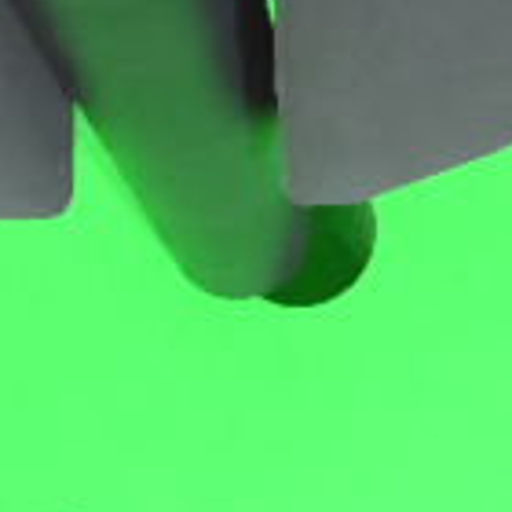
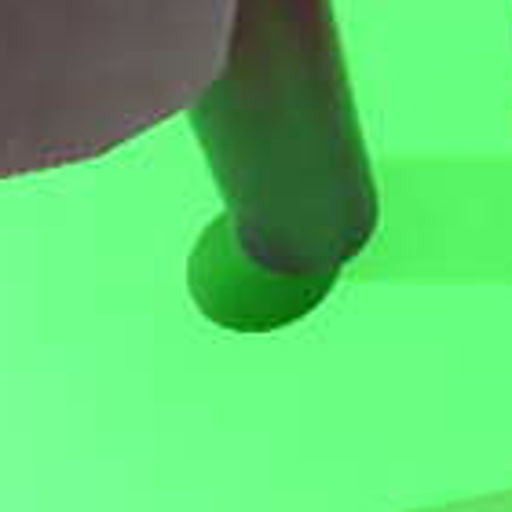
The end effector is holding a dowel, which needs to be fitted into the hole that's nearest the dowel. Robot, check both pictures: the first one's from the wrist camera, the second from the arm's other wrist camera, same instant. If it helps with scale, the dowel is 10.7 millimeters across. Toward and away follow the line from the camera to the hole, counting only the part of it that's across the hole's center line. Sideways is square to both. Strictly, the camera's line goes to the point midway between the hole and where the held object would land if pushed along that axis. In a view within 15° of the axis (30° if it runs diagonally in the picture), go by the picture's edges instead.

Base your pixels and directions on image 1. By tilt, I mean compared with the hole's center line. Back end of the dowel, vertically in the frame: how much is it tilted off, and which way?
2°, up
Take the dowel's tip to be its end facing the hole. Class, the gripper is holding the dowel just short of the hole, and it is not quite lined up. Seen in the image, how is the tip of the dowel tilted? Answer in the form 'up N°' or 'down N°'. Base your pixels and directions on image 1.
down 2°
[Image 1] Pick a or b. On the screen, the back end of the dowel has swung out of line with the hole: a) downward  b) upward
b
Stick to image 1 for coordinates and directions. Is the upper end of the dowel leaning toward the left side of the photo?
Yes
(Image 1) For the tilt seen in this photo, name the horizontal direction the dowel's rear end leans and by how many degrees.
Left, 3°
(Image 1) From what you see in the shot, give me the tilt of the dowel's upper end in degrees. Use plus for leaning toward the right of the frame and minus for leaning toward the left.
-3°
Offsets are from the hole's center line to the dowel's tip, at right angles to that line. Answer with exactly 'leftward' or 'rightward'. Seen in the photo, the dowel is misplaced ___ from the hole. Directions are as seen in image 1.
leftward
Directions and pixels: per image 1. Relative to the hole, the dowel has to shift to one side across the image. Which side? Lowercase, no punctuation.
right
